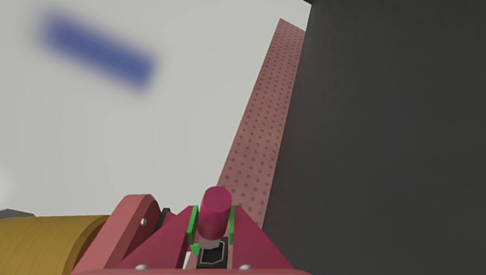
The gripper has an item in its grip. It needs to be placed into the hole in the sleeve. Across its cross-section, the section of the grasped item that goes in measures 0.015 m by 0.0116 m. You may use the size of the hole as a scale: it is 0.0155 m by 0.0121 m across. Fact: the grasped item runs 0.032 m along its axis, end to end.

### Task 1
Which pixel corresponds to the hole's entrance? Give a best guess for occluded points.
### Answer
(213, 250)
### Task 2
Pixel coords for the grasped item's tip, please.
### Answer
(209, 237)
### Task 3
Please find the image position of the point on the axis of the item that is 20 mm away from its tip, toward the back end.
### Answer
(214, 214)
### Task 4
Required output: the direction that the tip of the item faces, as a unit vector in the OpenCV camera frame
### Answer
[-0.20, 0.85, 0.49]
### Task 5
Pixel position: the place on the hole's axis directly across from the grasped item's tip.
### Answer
(212, 237)
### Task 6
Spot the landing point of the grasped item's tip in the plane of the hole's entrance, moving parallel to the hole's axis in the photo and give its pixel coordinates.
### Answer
(210, 250)
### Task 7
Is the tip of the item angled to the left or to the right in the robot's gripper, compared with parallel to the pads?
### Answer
Left
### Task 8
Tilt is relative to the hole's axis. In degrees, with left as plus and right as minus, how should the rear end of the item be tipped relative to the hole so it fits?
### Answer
+9°
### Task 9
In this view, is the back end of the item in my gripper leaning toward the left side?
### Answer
No
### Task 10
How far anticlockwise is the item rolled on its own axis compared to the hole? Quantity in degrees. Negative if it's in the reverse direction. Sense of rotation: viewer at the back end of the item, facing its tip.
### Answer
1
